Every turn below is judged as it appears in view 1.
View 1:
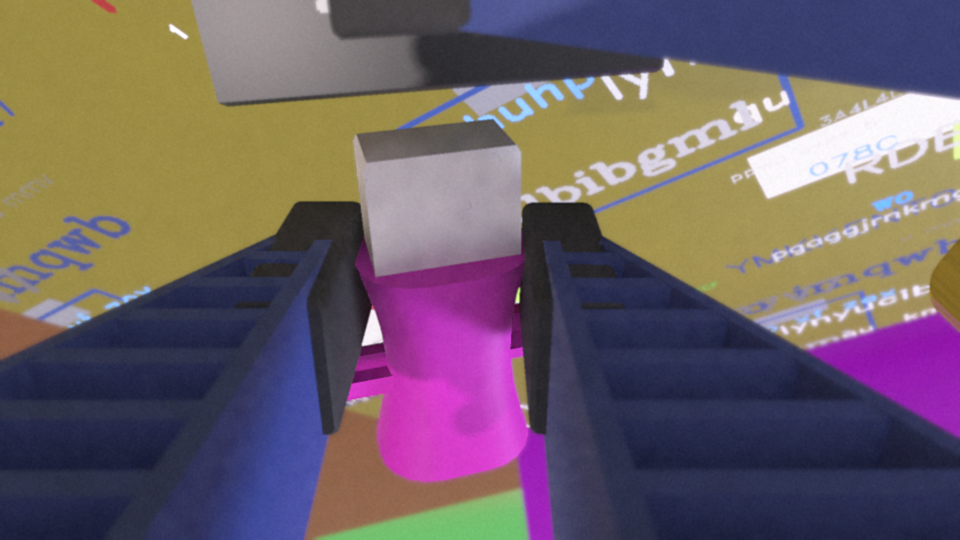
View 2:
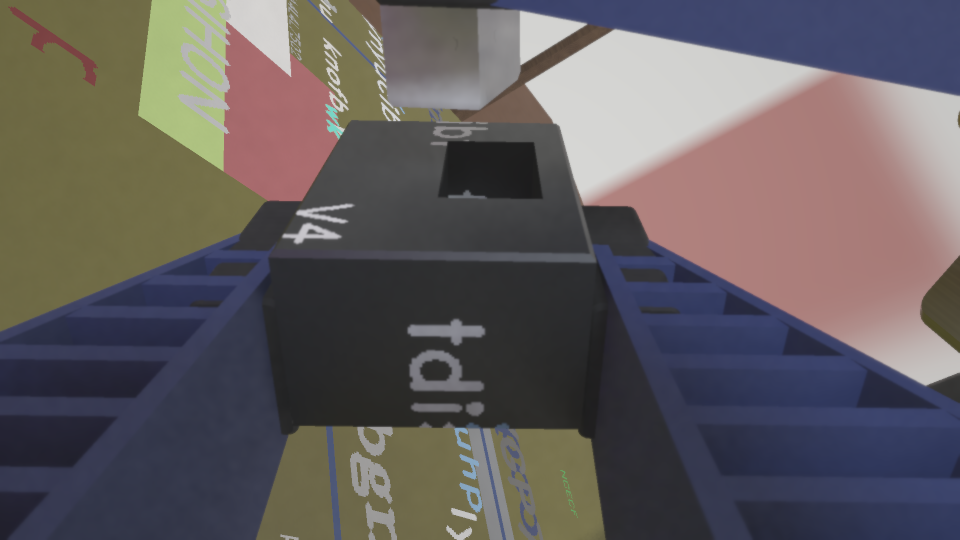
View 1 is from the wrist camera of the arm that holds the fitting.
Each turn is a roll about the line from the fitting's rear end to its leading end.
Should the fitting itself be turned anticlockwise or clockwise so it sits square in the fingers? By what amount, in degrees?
15° clockwise
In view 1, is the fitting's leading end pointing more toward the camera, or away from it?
toward
